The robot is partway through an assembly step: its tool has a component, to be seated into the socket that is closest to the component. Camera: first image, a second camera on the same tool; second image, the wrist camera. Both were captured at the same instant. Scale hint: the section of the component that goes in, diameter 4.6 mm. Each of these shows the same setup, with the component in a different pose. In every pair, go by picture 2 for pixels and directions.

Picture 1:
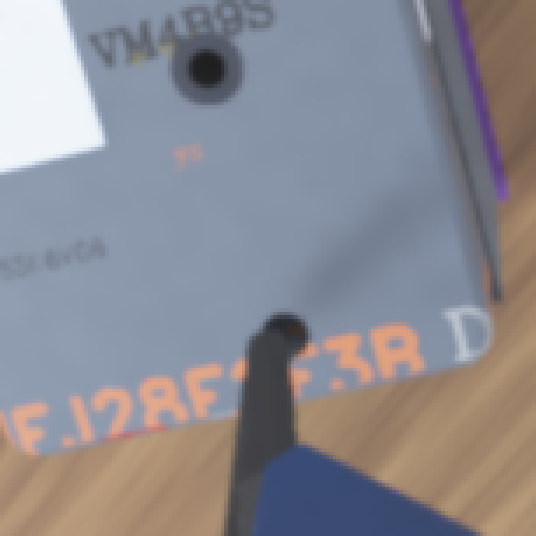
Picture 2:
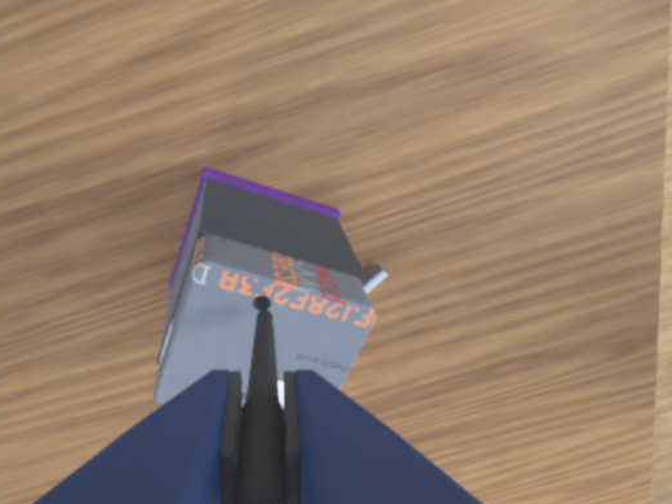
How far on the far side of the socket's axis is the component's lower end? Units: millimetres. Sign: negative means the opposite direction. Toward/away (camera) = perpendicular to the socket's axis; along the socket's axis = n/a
+1
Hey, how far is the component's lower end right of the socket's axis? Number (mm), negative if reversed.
0
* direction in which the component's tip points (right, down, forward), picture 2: [0.00, -0.33, 0.94]
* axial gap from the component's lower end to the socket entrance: 5 mm

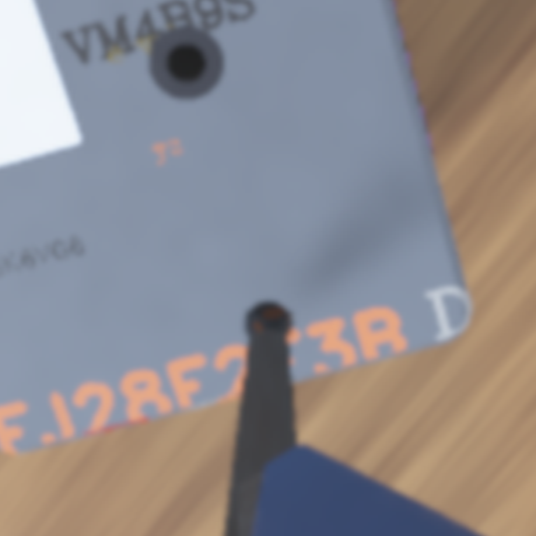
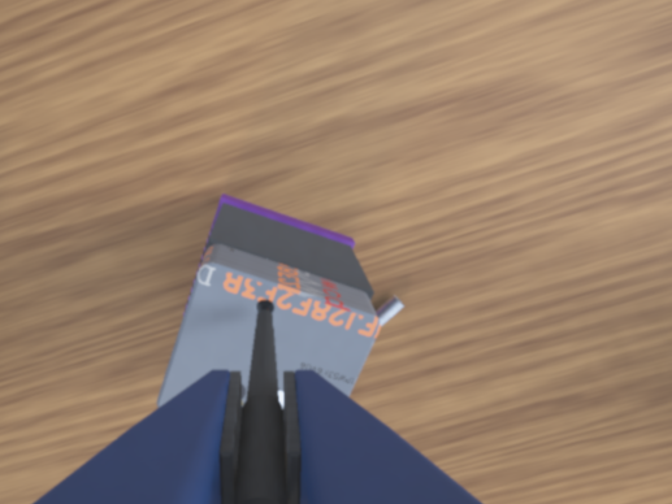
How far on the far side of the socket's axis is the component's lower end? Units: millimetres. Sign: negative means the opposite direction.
0
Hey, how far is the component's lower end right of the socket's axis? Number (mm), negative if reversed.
0
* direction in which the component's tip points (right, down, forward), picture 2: [0.00, -0.33, 0.94]
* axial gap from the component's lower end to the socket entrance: 6 mm

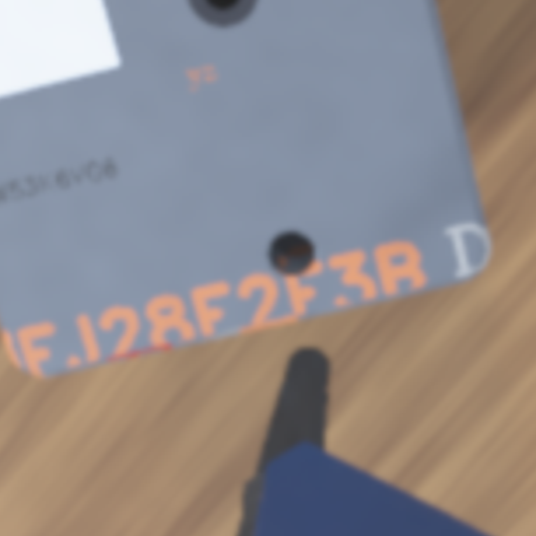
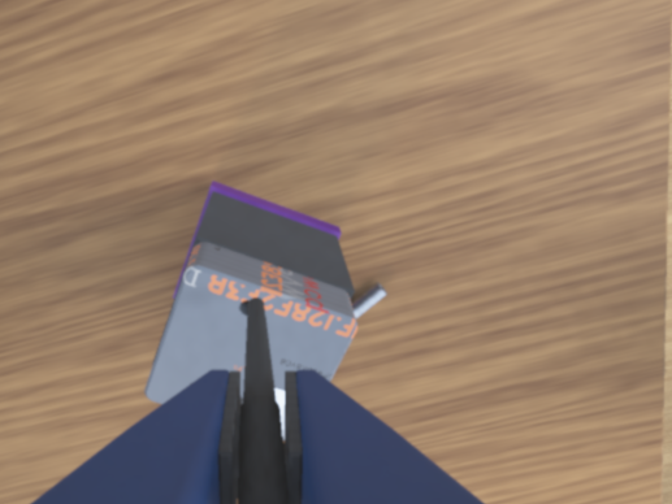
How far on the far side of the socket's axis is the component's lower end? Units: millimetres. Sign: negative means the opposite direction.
-8
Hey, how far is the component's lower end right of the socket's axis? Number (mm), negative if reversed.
+2
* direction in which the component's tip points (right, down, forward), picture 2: [-0.04, -0.42, 0.91]
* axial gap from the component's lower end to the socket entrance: 12 mm

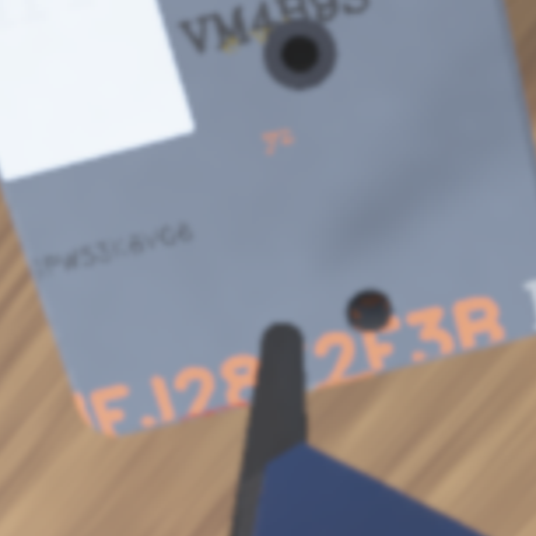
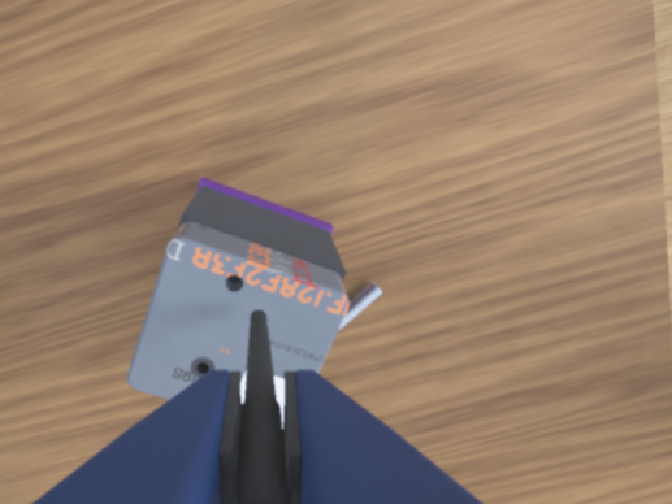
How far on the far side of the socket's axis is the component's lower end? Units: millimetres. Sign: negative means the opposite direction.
+5
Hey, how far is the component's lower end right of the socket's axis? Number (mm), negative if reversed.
+8
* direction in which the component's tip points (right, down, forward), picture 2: [-0.03, -0.34, 0.94]
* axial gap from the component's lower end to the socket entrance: 9 mm

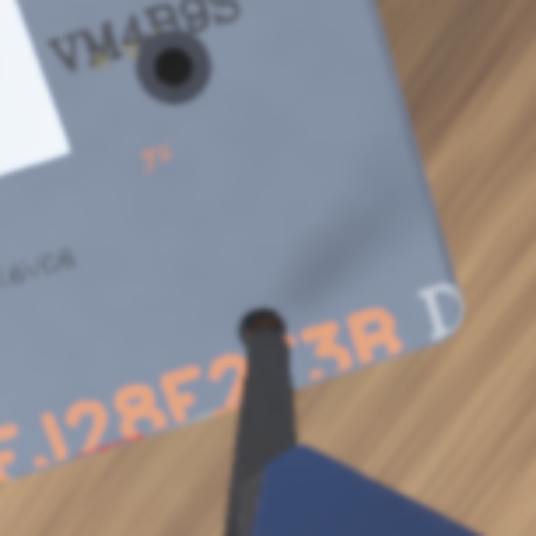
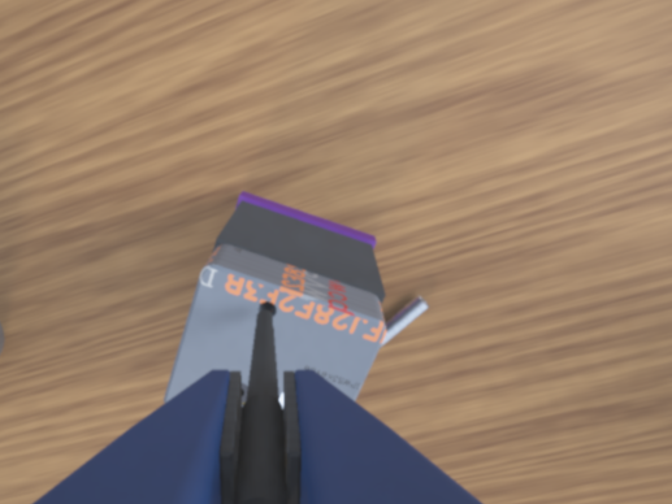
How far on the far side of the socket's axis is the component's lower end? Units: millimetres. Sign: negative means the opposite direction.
0
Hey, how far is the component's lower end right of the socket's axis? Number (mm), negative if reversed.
0
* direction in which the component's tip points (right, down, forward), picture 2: [0.00, -0.33, 0.94]
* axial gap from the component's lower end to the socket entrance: 5 mm

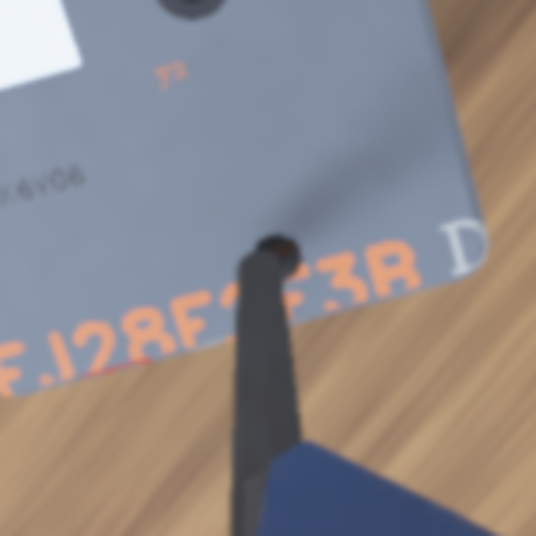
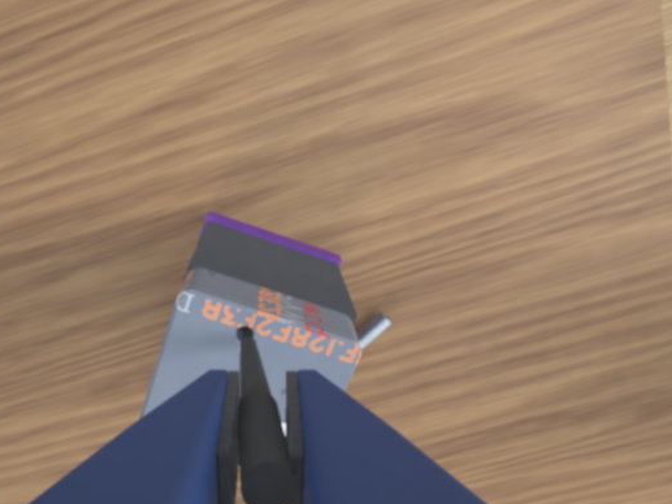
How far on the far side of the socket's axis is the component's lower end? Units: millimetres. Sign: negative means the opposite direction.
+1
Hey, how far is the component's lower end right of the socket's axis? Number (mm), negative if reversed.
+1
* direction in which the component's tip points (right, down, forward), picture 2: [-0.08, -0.15, 0.98]
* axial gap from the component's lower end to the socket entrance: 4 mm
